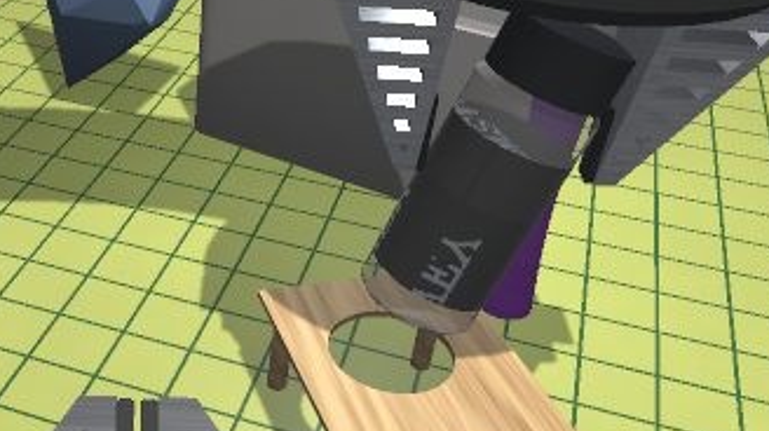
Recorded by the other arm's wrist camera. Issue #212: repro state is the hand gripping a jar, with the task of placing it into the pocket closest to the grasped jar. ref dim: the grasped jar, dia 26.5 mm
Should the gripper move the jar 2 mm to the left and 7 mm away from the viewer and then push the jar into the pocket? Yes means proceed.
No. That move goes the wrong way. Tilt the jar's tail end 16° to the left and 11° toward the viewer, pivoting on its bottom. Shift the jar 2 mm to the left and 7 mm toward the viewer. Then push it straight in.
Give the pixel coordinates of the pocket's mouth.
[390, 350]
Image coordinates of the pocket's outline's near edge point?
[381, 390]
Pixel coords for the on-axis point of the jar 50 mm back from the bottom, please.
[529, 107]
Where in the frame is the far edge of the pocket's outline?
[399, 313]
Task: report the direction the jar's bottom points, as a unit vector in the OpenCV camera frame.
[-0.34, 0.80, 0.49]
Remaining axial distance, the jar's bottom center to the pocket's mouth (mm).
9 mm
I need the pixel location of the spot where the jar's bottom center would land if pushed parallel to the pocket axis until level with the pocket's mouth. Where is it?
[404, 332]
